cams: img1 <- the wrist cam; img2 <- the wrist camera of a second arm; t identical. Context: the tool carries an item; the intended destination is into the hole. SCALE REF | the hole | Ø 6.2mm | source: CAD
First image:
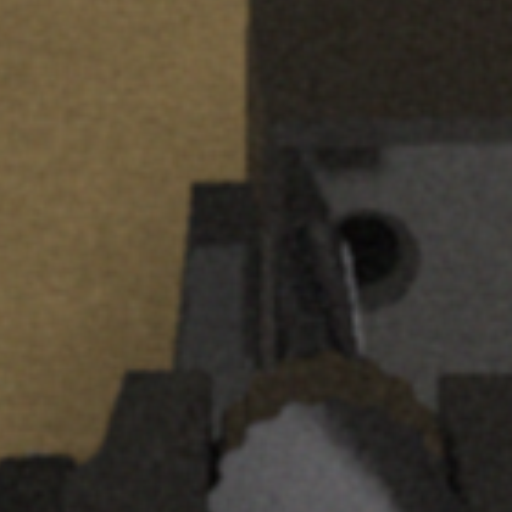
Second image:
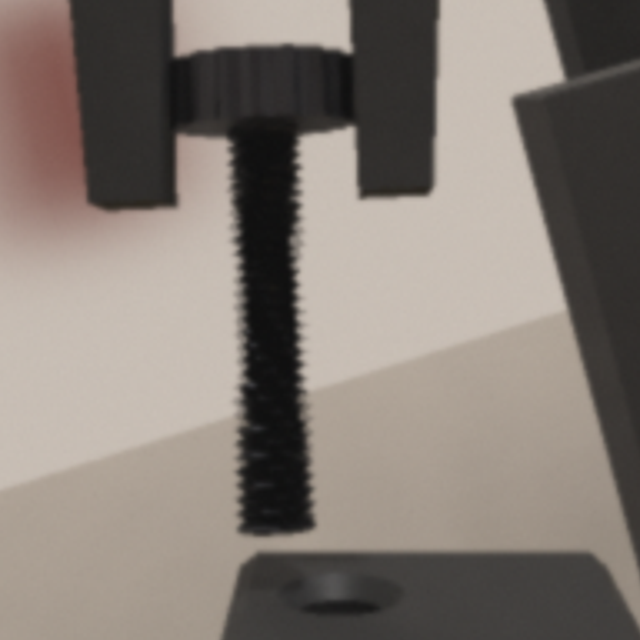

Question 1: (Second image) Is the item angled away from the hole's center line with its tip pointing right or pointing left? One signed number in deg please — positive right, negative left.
2
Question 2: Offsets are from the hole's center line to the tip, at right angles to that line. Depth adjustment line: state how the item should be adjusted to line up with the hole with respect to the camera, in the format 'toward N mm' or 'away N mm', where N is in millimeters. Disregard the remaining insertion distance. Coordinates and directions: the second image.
toward 3 mm
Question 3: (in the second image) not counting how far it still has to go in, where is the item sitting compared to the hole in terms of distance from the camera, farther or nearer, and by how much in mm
farther, 3 mm
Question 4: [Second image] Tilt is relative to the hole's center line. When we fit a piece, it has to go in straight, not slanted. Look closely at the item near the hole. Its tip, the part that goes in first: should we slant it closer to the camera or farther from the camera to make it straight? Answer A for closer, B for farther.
B
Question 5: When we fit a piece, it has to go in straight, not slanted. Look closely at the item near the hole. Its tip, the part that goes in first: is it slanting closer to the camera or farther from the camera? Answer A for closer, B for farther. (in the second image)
A
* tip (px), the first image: (309, 255)
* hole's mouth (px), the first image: (364, 261)
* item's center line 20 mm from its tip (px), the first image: (321, 389)
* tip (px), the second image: (276, 530)
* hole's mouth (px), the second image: (341, 593)
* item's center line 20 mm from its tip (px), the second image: (267, 250)
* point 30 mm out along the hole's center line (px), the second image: (341, 166)
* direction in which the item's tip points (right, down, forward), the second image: [0.05, 0.97, -0.23]
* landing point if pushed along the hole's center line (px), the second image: (276, 581)
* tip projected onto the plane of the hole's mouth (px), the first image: (305, 230)
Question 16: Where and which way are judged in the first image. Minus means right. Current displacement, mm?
4 mm
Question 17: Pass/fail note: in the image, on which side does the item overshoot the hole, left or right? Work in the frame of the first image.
Left
